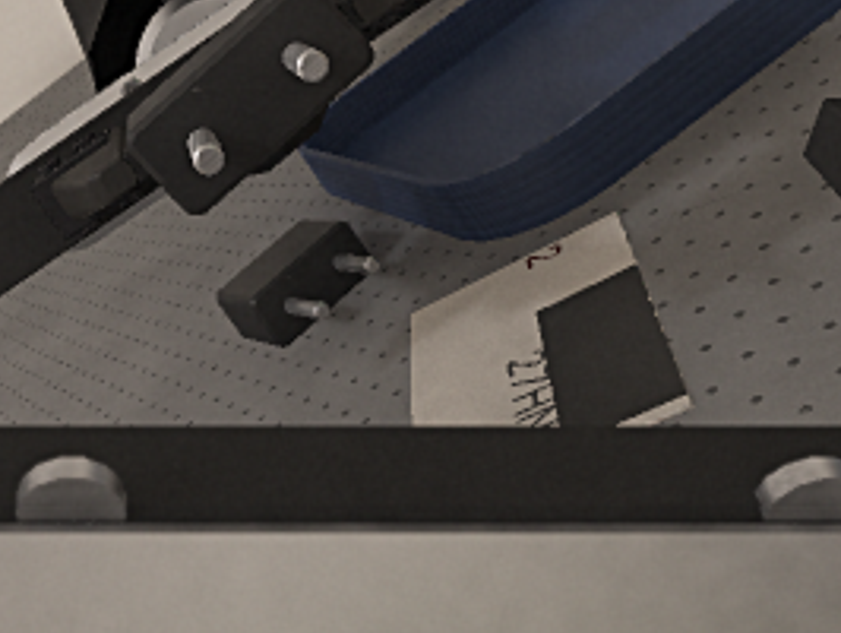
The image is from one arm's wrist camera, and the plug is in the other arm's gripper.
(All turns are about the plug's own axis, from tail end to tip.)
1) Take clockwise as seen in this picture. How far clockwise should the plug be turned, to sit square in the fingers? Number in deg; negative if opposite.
7.6
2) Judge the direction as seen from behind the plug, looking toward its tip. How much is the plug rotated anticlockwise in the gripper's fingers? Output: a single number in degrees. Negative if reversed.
-7.6
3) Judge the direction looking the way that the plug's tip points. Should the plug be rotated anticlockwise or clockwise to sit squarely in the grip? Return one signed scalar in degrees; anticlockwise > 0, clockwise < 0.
7.6
